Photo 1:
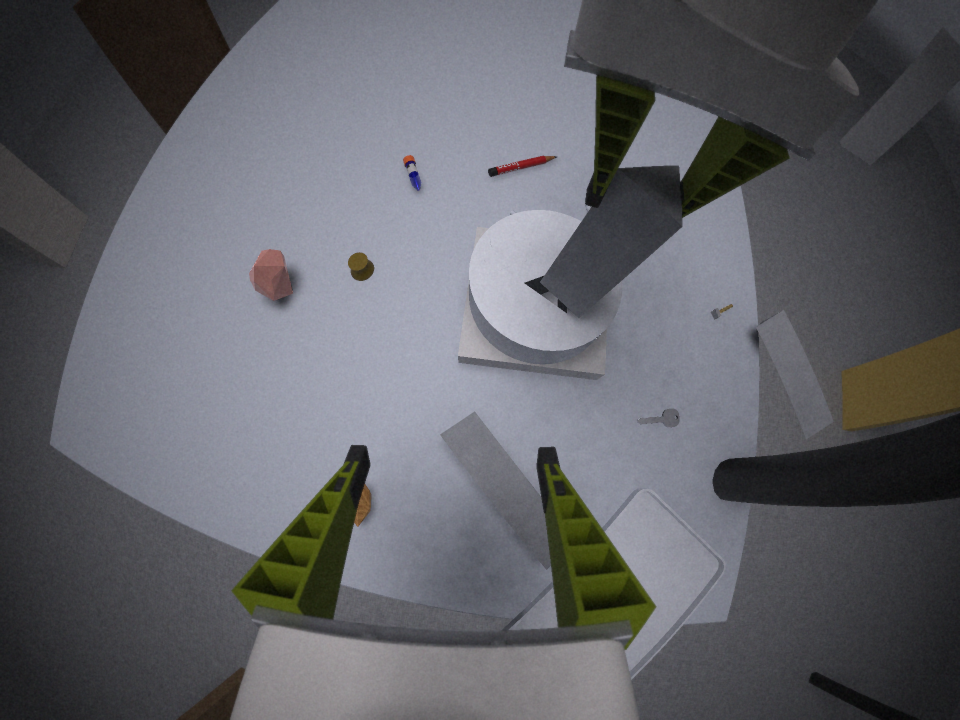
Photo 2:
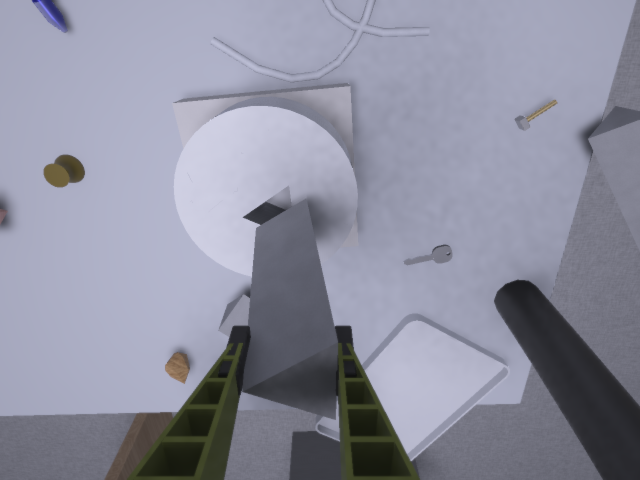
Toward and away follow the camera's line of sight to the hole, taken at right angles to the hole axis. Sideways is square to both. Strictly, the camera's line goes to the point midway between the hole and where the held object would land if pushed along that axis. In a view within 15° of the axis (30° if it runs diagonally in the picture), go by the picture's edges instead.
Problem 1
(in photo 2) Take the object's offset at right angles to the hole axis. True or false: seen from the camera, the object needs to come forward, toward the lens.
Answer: True
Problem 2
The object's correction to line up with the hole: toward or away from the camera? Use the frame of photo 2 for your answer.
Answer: Toward
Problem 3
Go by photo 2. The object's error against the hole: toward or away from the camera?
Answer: Away
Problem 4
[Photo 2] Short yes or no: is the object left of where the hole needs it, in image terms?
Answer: No
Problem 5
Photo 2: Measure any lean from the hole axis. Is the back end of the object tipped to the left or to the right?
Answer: right
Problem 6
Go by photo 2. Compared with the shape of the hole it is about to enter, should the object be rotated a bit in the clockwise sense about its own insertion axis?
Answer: No
